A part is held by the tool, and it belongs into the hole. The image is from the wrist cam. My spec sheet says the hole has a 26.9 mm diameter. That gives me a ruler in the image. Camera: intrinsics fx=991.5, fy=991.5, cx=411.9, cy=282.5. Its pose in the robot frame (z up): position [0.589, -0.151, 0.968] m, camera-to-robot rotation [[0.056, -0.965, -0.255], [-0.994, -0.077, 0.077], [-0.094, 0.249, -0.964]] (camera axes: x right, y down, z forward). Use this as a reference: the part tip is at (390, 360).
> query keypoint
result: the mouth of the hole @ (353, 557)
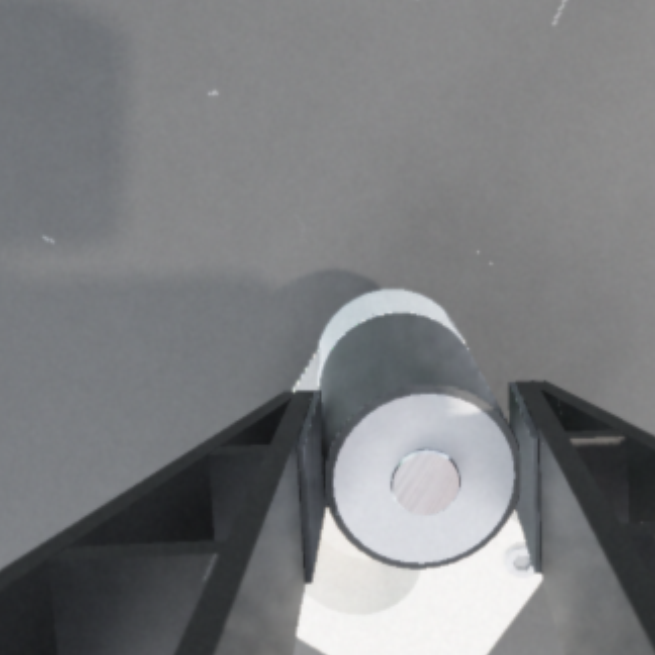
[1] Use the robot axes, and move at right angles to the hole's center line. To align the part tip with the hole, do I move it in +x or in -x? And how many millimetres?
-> -x, 42 mm

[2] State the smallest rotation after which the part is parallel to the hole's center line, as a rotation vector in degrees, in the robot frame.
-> [-12, -2, 0]

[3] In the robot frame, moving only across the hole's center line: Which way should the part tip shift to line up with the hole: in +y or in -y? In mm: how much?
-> +y, 6 mm

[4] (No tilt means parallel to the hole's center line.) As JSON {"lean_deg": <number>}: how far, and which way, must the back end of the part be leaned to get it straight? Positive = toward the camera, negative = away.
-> {"lean_deg": -4}

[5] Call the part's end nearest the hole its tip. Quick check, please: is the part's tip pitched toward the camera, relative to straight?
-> No

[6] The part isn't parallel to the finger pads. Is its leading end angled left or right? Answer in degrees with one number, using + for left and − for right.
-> 5

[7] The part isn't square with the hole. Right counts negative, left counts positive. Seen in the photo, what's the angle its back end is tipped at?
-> -11°

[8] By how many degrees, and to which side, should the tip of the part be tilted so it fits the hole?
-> 11° to the right

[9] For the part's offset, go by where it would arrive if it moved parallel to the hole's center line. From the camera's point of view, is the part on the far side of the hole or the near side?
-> The near side

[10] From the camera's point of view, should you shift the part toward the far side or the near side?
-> The far side
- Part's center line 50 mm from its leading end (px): (424, 480)
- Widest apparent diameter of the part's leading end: 146 px
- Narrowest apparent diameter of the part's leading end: 138 px
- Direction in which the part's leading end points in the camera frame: [-0.11, -0.23, 0.97]
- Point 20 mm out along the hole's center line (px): (335, 617)
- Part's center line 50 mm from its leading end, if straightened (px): (345, 486)
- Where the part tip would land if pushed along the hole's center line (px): (392, 353)
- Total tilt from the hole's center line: 12 degrees
